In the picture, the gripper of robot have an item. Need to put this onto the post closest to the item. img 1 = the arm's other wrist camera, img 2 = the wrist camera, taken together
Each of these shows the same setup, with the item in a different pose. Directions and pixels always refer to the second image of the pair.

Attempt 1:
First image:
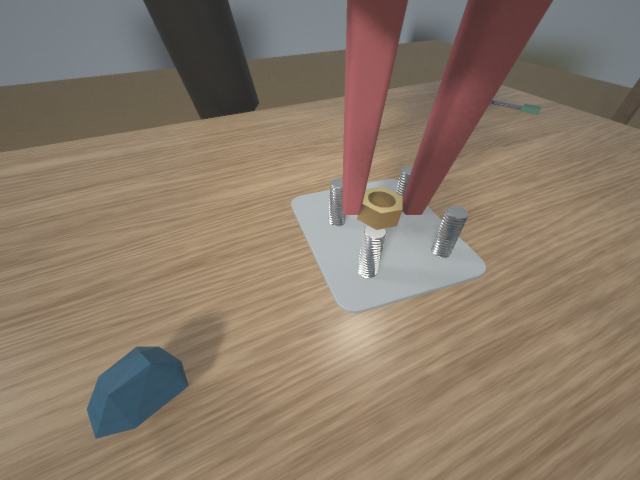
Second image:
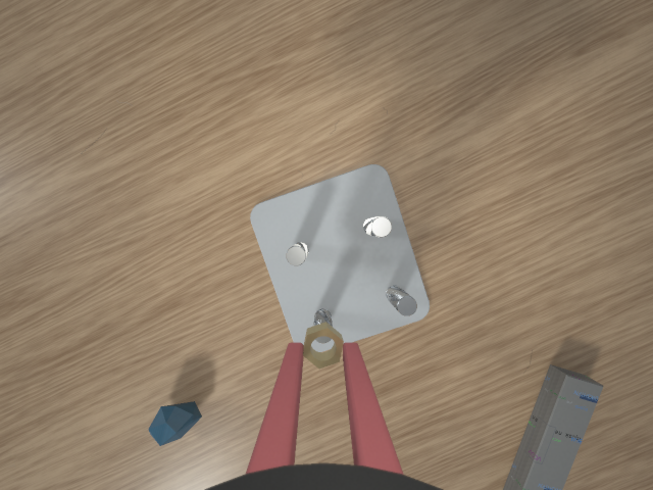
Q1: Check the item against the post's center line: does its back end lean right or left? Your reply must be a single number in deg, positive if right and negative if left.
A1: 3

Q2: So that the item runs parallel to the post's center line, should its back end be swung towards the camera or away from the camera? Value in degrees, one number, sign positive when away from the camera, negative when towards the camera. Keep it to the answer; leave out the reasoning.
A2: 0

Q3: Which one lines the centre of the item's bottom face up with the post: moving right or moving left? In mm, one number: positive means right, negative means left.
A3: 0.4
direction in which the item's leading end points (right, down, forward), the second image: [-0.04, -0.08, 1.00]

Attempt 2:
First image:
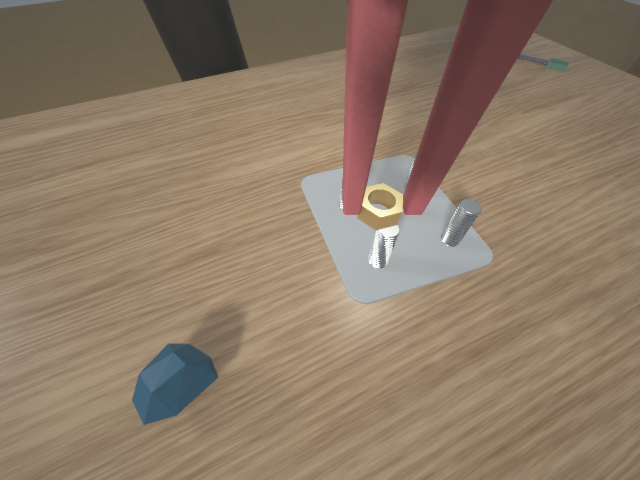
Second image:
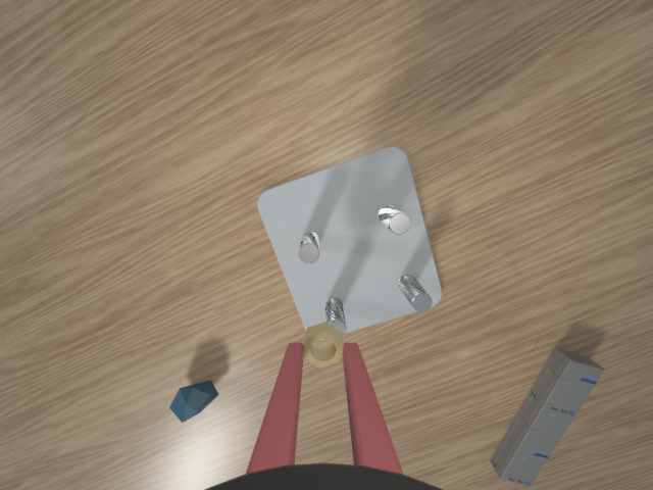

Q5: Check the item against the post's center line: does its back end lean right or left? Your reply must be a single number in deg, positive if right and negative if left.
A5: 1

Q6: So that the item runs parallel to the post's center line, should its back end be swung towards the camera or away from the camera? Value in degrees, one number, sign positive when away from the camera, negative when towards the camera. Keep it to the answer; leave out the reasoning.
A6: -1

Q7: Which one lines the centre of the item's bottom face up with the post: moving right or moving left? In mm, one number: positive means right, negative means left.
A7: 6.6
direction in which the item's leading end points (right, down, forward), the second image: [-0.01, -0.27, 0.96]

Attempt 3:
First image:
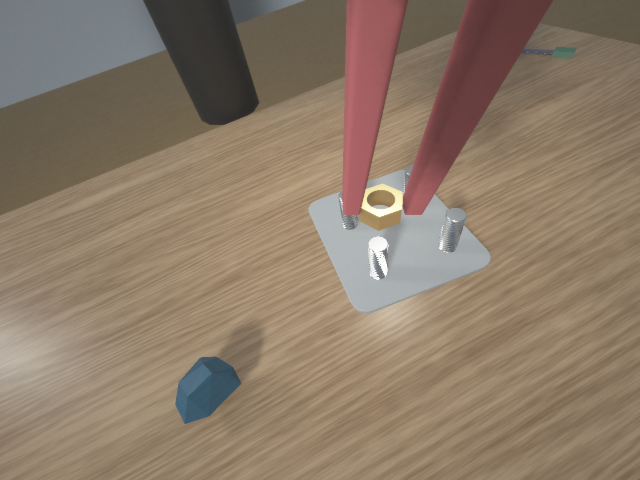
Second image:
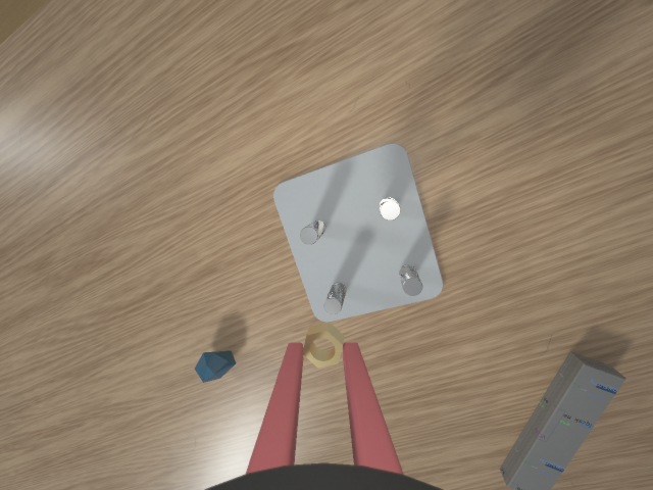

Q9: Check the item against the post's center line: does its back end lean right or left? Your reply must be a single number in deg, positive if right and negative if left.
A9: 2

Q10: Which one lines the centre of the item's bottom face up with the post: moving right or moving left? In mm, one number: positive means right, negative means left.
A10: -1.7
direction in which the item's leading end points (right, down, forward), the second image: [0.15, -0.21, 0.96]

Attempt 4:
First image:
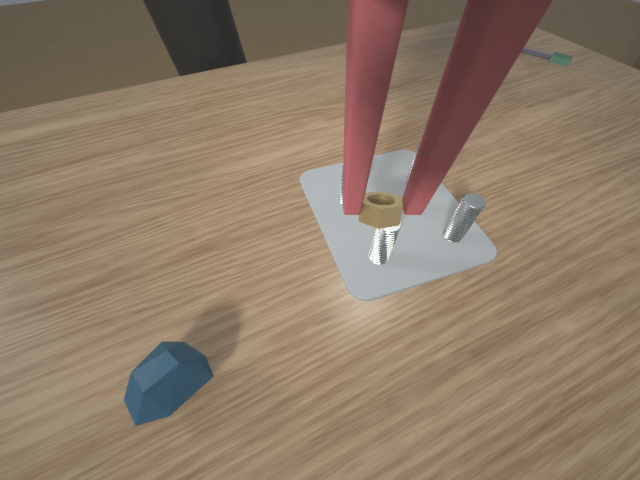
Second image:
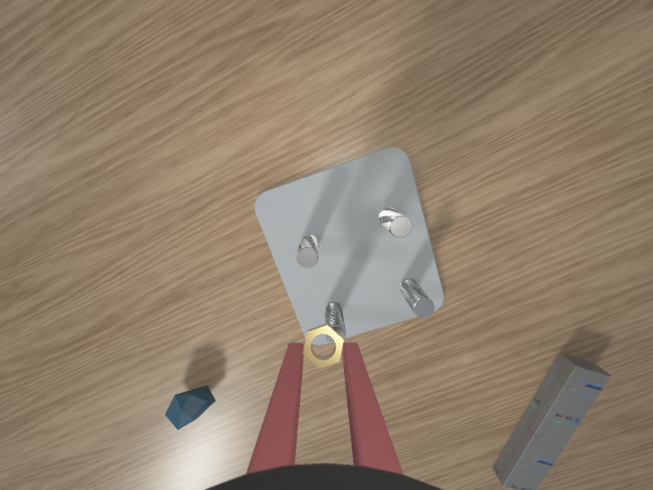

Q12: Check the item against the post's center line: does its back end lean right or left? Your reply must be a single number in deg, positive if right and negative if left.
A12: 1

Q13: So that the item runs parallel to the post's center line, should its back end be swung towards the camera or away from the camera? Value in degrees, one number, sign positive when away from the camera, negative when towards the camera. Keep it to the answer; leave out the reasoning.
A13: 23

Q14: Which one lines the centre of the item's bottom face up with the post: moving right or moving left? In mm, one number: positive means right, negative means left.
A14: 5.9
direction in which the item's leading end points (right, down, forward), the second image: [0.02, 0.14, 0.99]

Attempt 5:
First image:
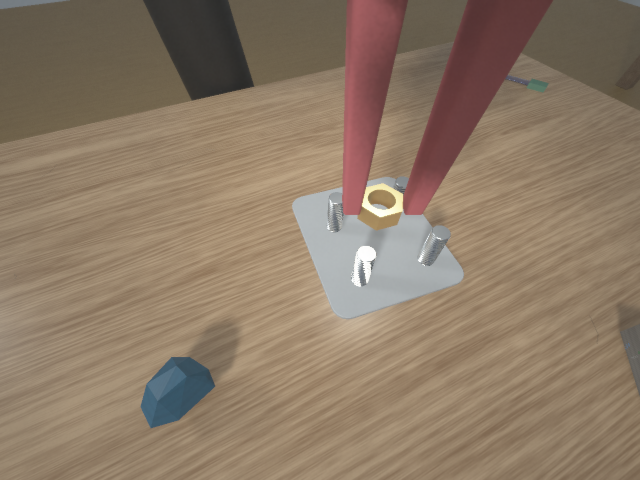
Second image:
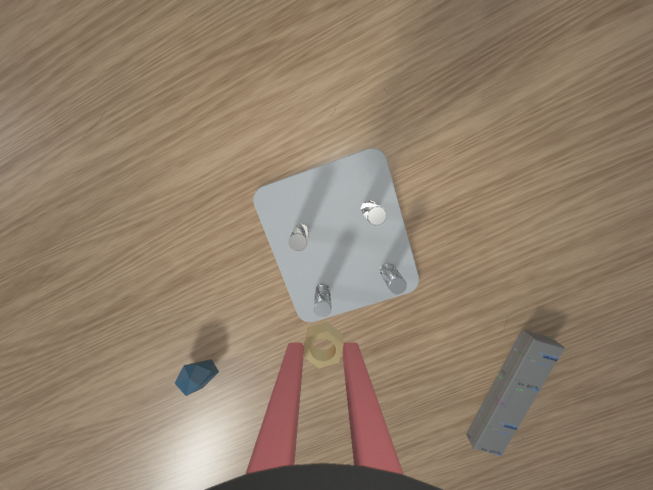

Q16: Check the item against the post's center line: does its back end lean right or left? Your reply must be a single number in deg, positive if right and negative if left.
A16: 0

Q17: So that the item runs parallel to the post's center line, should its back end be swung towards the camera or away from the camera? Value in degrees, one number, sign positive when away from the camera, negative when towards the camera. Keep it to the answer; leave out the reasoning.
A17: 0

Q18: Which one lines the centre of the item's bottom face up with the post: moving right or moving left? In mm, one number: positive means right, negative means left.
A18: 0.0
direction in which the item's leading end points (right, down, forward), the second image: [0.01, -0.26, 0.97]

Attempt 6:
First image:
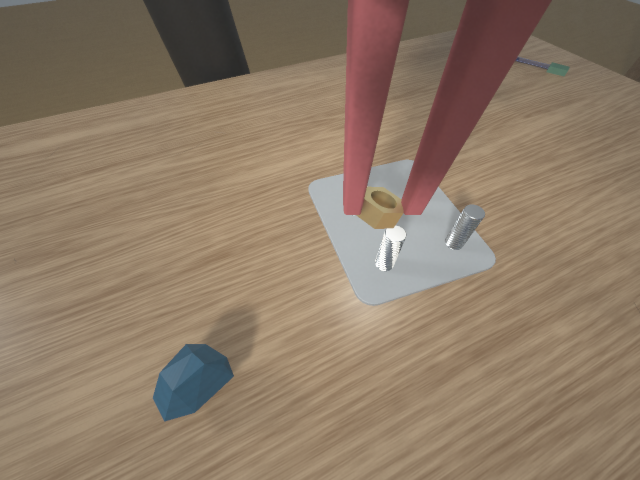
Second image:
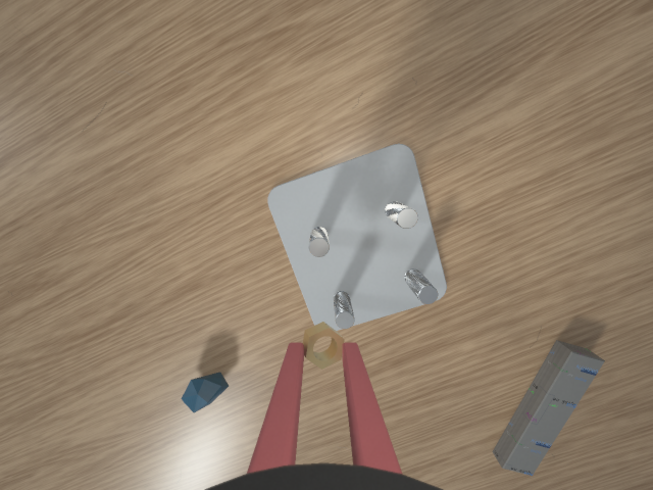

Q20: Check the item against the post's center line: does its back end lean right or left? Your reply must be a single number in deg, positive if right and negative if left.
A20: 17

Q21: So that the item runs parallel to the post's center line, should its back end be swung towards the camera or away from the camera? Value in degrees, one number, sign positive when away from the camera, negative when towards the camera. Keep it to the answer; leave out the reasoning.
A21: 9

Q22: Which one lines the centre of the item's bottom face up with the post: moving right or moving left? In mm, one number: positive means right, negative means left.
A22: 12.6
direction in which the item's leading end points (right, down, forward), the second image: [-0.27, -0.09, 0.96]
